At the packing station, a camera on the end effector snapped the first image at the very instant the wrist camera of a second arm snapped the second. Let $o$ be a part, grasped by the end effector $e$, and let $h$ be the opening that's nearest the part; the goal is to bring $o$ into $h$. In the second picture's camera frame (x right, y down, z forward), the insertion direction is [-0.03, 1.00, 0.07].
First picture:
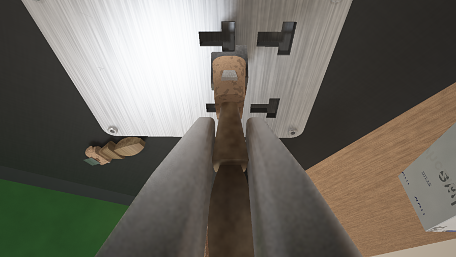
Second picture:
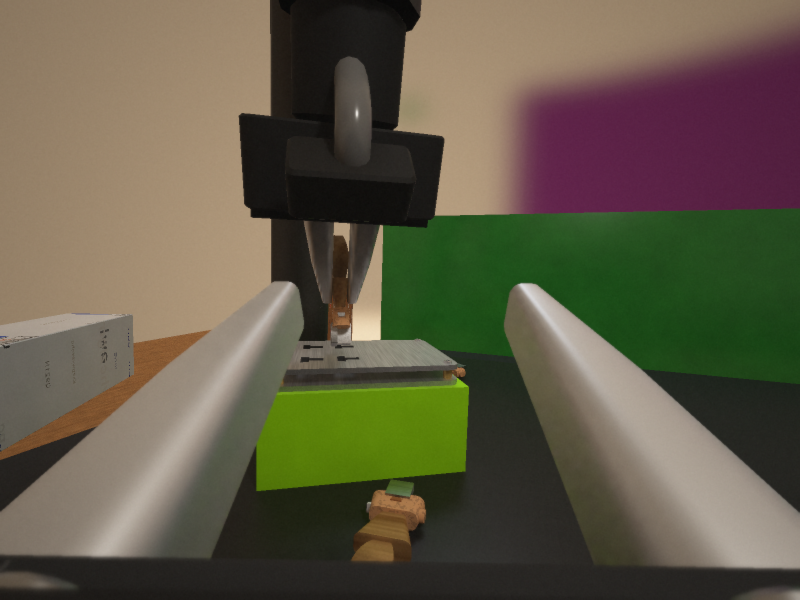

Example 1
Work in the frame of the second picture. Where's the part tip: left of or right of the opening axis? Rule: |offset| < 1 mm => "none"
Left
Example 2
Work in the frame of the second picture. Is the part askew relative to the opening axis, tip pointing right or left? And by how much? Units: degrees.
Right, 3°
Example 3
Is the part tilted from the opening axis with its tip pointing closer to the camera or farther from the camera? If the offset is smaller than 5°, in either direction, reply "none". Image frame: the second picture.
Closer
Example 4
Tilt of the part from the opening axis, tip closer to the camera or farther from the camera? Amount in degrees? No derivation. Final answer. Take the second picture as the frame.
Closer, 21°
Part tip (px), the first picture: (228, 55)
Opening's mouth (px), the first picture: (217, 39)
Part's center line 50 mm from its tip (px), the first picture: (230, 215)
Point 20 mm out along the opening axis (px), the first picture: (214, 74)
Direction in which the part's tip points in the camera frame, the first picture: [-0.01, -0.95, 0.32]
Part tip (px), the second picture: (341, 344)
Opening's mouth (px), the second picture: (348, 358)
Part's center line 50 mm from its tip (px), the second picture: (338, 264)
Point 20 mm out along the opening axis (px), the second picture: (349, 324)
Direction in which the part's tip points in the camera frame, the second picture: [0.07, 0.96, -0.28]
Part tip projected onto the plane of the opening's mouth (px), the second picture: (340, 358)
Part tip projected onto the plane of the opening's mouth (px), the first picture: (229, 42)
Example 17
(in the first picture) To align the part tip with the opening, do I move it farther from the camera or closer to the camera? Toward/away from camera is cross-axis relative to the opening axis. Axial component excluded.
Closer
